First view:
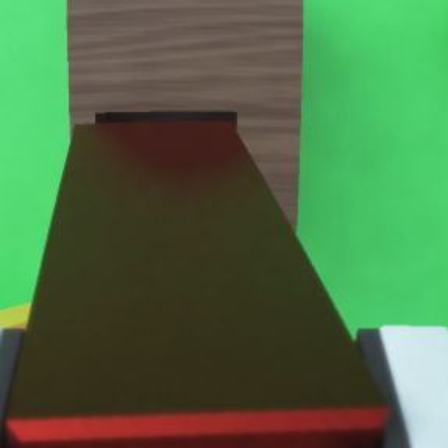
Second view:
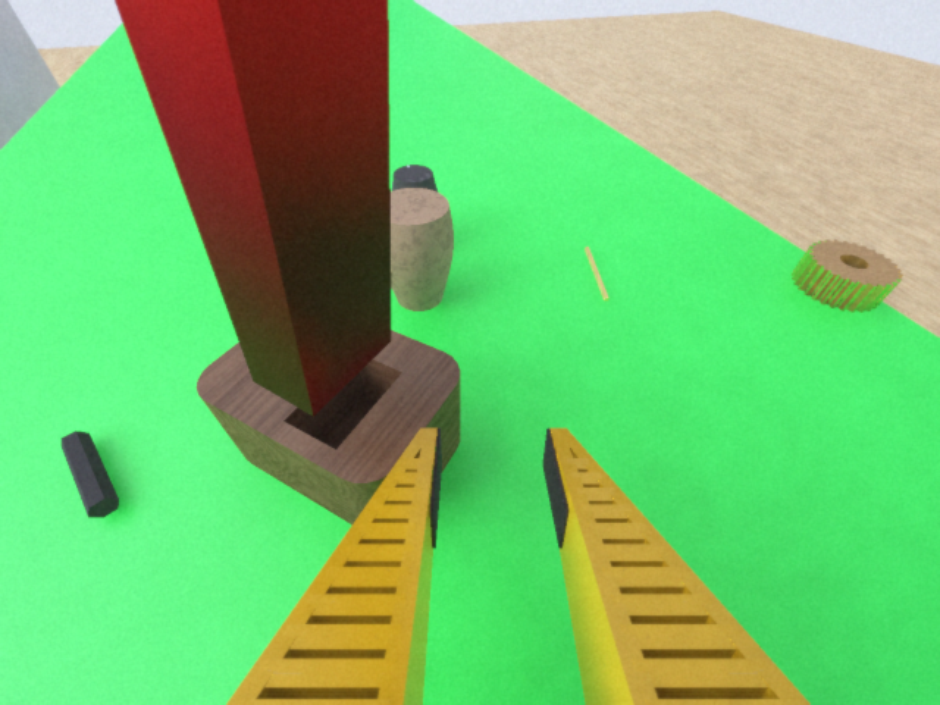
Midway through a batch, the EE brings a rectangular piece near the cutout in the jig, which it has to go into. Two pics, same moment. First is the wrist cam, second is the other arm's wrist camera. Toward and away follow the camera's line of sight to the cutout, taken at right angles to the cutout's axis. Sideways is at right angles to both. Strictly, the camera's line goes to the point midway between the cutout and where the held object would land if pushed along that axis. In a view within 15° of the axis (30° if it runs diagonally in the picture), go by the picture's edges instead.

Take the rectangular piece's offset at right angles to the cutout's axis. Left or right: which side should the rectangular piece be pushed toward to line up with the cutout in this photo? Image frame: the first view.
right

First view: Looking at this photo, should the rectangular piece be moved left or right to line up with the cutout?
It should be moved right.

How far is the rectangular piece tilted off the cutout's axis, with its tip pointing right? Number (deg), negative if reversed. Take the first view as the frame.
-4

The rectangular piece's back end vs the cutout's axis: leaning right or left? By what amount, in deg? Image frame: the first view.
right, 4°

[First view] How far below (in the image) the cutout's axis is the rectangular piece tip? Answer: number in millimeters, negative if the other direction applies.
-0.1

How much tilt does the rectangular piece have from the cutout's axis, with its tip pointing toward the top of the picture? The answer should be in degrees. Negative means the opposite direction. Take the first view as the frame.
5

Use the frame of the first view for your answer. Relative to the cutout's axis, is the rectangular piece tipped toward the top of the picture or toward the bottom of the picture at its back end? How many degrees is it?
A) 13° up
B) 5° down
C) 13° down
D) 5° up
B

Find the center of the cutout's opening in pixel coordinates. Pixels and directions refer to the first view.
(166, 153)

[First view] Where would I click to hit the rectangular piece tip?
(153, 165)

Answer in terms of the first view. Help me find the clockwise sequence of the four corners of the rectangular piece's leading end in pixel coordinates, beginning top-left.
(80, 128), (224, 125), (222, 202), (84, 206)

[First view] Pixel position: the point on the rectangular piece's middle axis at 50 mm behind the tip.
(163, 244)

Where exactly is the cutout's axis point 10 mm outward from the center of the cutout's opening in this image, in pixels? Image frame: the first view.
(165, 160)

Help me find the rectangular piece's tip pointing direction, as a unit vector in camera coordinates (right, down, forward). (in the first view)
[-0.07, -0.53, 0.84]

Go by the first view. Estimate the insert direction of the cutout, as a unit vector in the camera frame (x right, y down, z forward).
[0.00, -0.46, 0.89]

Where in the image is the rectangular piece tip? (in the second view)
(327, 363)

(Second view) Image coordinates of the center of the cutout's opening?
(345, 395)

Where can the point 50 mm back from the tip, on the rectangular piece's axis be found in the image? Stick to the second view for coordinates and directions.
(298, 185)

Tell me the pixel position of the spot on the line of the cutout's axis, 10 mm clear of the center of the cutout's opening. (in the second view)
(339, 374)

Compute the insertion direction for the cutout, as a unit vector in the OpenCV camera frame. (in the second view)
[-0.01, 0.68, 0.73]

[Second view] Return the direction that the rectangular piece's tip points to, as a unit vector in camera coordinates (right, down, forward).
[-0.12, 0.70, 0.71]

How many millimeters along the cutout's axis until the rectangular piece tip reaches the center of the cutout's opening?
17.2 mm

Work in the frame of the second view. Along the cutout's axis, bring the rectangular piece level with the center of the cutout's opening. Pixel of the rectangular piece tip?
(340, 400)

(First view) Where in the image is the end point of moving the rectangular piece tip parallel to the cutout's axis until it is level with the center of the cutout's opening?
(156, 153)

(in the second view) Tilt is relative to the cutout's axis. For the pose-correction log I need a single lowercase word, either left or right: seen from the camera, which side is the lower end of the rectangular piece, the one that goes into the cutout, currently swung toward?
left

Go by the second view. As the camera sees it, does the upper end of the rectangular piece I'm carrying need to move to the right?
No
